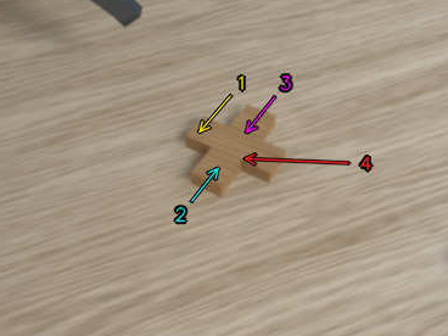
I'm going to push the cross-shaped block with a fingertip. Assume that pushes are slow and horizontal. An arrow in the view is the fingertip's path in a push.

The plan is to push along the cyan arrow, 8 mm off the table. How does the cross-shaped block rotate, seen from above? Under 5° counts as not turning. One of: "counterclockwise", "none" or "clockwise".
none
